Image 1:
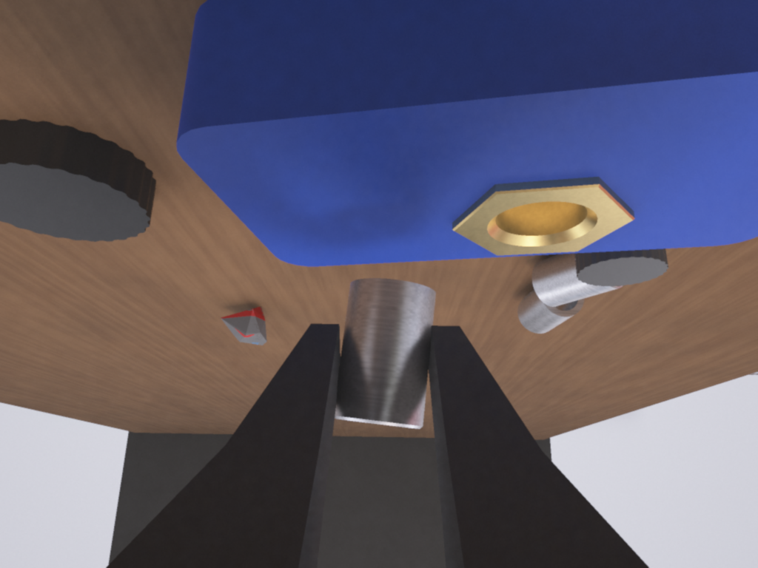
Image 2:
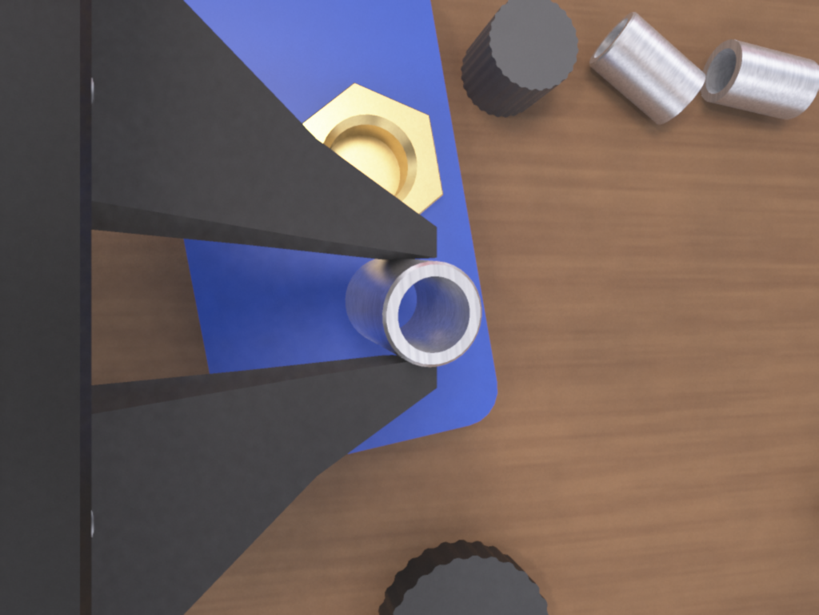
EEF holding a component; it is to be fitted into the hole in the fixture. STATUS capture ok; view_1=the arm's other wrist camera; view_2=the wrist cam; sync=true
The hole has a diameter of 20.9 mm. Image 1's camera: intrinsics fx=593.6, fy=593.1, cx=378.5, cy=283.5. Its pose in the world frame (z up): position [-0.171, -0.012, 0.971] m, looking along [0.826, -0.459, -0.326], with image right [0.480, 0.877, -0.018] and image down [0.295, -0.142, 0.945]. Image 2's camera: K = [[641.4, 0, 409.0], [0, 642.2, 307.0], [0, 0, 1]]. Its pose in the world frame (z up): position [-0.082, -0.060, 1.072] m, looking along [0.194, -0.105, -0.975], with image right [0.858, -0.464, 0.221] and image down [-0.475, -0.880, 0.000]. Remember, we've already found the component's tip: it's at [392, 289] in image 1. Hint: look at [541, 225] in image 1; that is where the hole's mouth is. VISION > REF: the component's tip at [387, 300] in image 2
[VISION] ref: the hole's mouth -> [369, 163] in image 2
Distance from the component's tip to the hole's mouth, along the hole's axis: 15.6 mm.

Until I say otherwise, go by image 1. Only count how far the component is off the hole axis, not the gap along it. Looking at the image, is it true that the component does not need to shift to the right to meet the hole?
No
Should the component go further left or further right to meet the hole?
right
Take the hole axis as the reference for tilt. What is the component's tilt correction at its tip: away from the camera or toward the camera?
The tip needs 5° away from the camera.
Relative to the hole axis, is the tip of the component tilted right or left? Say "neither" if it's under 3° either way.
Right
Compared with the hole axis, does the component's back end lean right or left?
Left
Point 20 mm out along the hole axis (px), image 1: [547, 307]
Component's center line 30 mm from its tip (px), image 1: [377, 423]
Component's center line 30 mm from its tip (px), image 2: [434, 314]
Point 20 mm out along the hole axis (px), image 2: [383, 144]
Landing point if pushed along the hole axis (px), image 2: [375, 300]
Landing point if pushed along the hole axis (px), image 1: [393, 226]
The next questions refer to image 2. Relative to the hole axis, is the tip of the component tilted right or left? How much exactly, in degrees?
Left, 6°
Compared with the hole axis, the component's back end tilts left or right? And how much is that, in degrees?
Right, 6°
